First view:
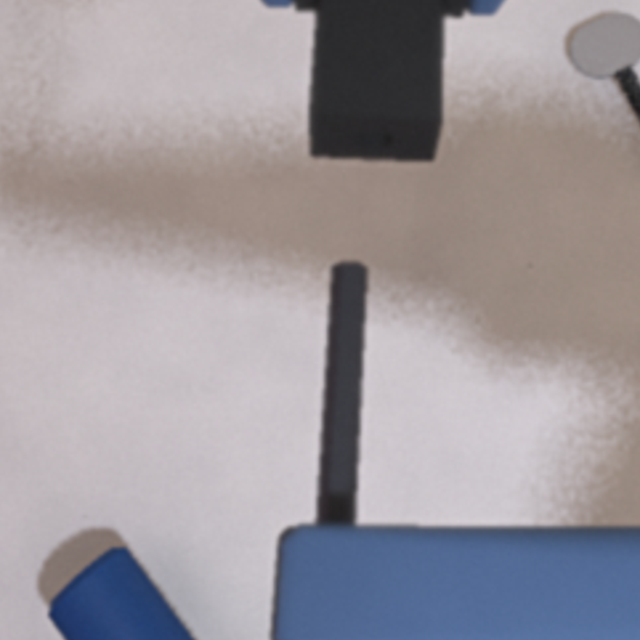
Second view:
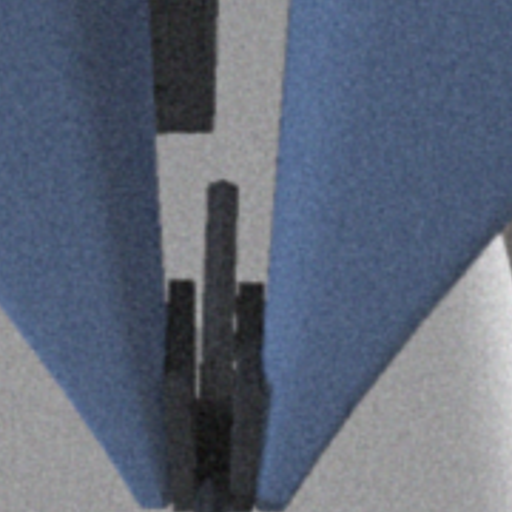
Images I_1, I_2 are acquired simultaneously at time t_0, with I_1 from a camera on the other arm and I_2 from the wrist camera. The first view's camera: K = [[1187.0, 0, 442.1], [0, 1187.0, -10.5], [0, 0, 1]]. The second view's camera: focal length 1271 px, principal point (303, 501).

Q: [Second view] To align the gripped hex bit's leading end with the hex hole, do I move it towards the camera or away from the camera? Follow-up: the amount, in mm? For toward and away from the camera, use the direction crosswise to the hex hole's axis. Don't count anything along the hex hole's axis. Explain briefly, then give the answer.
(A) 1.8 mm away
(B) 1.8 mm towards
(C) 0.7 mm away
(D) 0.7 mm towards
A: The second view: tip at (223, 188), hex hole at (151, 94)
The first view: tip at (349, 265), hex hole at (374, 139)
Let g be the gap along the axis, d the offset away from the second view's camera, and s the offset to the right in the second view
s ≈ 7.8 mm
In the second view it looks 8.6 mm out along the axis: 0.77 g + 0.64 d - 0.02 s = 8.6
In the first view it looks -1.9 mm across the axis (right is positive): -0.99 d - 0.15 s = -1.9
Solving: g = 10.8 mm, d = 0.7 mm
Answer: D
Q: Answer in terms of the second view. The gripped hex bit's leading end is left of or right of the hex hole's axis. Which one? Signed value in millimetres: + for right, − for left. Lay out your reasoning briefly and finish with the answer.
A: Tip at (223, 188), hex hole at (151, 94)
Gap along the axis ≈ 10.8 mm
Pushed straight in, it lands at (225, 104)
Its miss has a component of 73.8 px right
Scale that way ≈ 9.45 px/mm
Offset = 73.8 / 9.45 = 7.8 mm
Answer: 7.8
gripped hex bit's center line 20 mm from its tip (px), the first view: (338, 476)
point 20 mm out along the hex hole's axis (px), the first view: (365, 343)
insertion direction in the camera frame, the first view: [0.01, -0.88, 0.47]
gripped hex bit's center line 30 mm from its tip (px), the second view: (213, 452)
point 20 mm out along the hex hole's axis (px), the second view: (143, 255)
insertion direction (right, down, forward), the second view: [0.00, -0.93, 0.38]
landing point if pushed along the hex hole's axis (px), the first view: (354, 164)
